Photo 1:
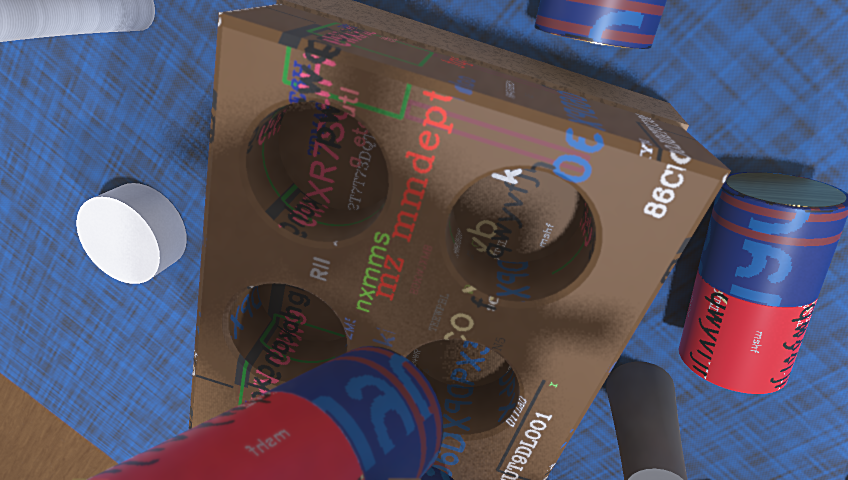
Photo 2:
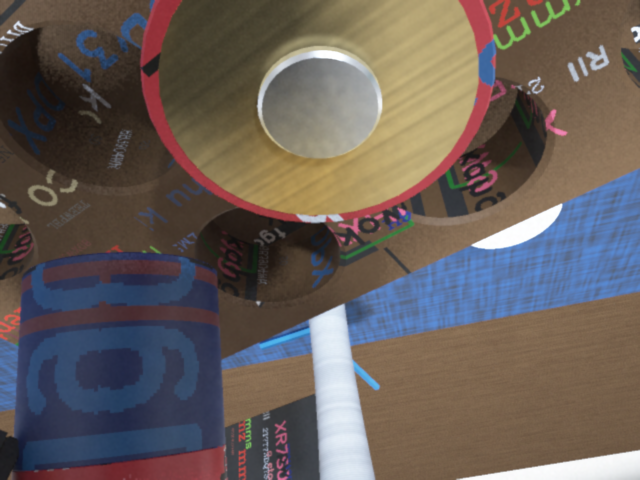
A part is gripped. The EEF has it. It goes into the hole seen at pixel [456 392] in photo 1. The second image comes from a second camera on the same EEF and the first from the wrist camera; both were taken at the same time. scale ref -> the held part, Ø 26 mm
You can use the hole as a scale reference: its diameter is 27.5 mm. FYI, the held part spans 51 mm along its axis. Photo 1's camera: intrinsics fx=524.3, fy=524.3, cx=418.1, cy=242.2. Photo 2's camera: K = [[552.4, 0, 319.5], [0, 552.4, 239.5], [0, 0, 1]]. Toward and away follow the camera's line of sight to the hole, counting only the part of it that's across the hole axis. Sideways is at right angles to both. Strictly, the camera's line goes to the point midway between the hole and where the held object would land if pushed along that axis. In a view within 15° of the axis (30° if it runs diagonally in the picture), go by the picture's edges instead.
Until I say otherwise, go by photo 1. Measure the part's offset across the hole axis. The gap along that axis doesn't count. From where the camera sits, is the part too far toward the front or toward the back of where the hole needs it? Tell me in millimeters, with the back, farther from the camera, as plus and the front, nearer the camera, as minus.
-7.0 mm
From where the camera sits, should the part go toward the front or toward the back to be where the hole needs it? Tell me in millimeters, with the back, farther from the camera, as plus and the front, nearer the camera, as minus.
+7.0 mm
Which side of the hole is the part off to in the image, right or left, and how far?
Left, 14.0 mm
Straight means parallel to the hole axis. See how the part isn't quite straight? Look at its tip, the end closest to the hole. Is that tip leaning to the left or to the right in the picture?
Right
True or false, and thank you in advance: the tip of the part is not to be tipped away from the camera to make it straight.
True
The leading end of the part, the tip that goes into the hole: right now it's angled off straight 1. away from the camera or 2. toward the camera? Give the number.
1
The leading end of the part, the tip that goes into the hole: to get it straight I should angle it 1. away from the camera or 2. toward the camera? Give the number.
2
